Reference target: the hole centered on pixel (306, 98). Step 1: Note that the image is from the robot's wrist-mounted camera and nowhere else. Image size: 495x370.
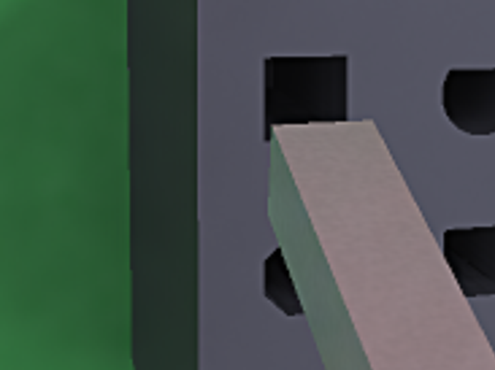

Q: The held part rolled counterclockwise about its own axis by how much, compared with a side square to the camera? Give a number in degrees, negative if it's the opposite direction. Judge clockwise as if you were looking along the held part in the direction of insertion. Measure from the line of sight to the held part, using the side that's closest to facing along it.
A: -24
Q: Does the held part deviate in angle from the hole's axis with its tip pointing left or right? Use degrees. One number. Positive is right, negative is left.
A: 3
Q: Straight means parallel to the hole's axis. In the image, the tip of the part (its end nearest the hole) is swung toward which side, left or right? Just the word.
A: right
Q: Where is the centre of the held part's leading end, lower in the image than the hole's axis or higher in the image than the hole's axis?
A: Higher
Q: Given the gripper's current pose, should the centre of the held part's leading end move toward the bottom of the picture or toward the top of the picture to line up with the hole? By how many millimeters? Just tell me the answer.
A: 1 mm down
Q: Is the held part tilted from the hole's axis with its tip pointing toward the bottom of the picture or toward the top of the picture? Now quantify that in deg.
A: 16 deg up
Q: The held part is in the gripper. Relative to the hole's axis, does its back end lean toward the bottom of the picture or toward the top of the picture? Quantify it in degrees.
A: 16 deg down
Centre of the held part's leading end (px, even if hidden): (318, 164)
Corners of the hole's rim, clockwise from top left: (264, 57), (348, 55), (346, 138), (263, 142)
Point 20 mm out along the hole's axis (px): (360, 135)
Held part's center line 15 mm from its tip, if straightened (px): (370, 205)
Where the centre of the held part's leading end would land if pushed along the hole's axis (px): (228, 93)
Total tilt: 17 deg
